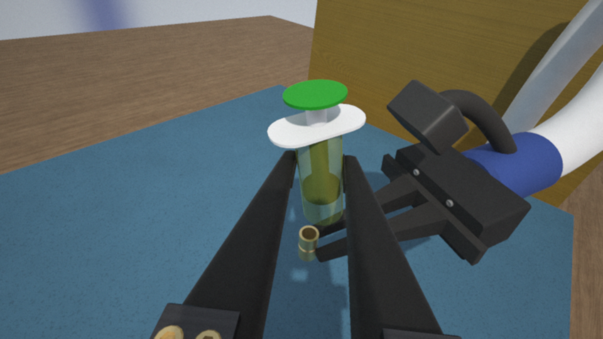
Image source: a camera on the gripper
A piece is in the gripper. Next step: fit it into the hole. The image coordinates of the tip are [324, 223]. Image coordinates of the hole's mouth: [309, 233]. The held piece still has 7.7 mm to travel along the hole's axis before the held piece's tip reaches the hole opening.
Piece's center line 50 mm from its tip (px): [319, 159]
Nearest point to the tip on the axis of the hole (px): [309, 225]
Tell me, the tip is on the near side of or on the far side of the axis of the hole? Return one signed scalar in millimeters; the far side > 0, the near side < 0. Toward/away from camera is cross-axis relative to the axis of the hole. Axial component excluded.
3
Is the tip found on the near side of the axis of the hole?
No
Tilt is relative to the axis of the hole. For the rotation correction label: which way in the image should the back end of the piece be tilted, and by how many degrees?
Right, 8°
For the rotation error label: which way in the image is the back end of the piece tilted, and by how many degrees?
Left, 8°
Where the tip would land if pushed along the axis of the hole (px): [323, 230]
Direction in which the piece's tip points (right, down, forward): [0.10, 0.77, 0.63]
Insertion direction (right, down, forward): [-0.04, 0.76, 0.64]
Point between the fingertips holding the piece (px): [320, 156]
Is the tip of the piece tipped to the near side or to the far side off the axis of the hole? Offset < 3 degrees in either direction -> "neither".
neither
